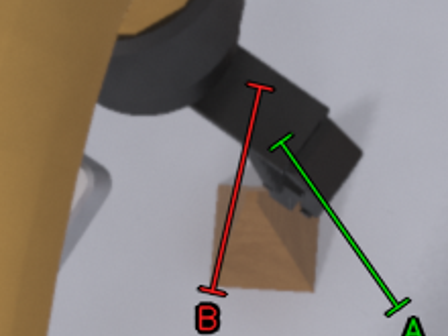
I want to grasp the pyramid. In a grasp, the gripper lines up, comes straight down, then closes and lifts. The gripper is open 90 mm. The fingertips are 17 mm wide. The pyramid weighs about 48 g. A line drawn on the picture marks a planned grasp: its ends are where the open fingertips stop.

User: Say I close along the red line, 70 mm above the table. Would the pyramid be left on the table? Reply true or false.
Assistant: false
